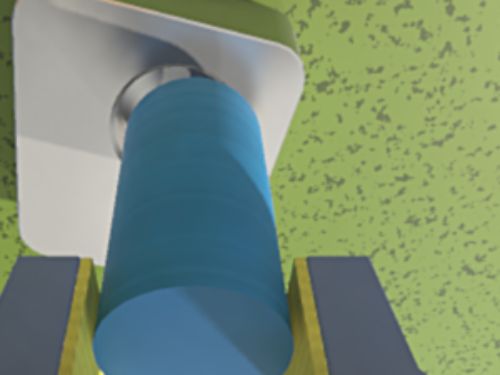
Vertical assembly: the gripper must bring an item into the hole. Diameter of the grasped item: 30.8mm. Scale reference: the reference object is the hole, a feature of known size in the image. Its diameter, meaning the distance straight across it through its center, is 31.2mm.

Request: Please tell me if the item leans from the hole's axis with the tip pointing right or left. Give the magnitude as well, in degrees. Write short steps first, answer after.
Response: Tip at x=193, y=145
50 mm back along its center line: x=193, y=311
If it were straight, that would be at x=183, y=304
The difference has a component of 10.6 px right
At about 6.1 px/mm, that's 10.6 / 6.1 = 1.7 mm
Its back end leans asin(1.7 / 50) = 2° that way, so its tip points left
Final answer: left, 2 deg

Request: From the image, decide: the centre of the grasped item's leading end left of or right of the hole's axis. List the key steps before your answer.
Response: Tip at x=193, y=145, hole at x=177, y=134
Gap along the axis ≈ 11.1 mm
Pushed straight in, it lands at x=194, y=121
Its miss has a component of 15.8 px right
Scale that way ≈ 4.13 px/mm
Offset = 15.8 / 4.13 = 3.8 mm
Final answer: right

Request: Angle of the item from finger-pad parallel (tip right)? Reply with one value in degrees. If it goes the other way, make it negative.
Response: 0

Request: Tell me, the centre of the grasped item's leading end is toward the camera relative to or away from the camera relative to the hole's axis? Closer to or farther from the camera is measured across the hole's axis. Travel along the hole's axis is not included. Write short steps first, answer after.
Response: Tip at x=193, y=145, hole at x=177, y=134
Gap along the axis ≈ 11.1 mm
Pushed straight in, it lands at x=194, y=121
Its miss has a component of 14.6 px toward the camera
Scale that way ≈ 3.9 px/mm
Offset = 14.6 / 3.9 = 3.7 mm
Final answer: toward

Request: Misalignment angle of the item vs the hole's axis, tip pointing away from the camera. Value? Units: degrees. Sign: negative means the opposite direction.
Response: -2

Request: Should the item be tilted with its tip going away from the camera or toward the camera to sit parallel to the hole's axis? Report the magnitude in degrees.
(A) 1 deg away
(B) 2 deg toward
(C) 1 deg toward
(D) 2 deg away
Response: D
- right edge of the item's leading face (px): x=260, y=150
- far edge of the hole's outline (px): x=174, y=188
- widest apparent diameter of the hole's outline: 128 px
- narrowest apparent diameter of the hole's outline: 119 px
